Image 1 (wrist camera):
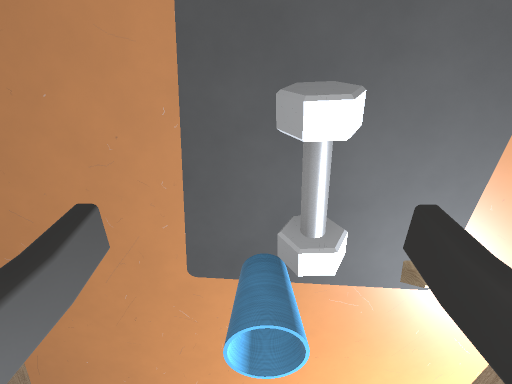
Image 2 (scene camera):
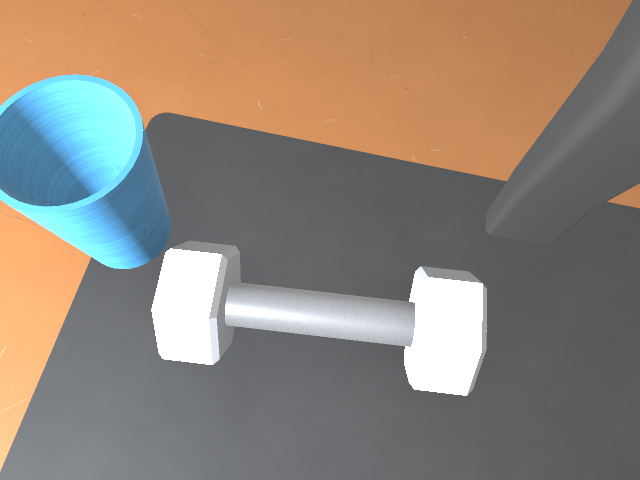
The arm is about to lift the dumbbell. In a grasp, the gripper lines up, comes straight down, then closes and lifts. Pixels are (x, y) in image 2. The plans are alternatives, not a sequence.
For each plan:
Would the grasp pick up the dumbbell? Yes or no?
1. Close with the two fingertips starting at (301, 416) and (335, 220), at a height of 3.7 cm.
No
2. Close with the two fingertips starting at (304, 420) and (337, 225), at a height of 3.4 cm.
No
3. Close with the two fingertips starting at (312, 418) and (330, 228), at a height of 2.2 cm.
Yes
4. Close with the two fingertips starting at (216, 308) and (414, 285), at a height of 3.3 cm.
No
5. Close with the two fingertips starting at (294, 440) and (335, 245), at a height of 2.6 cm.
Yes
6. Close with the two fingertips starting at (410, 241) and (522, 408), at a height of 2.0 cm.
No
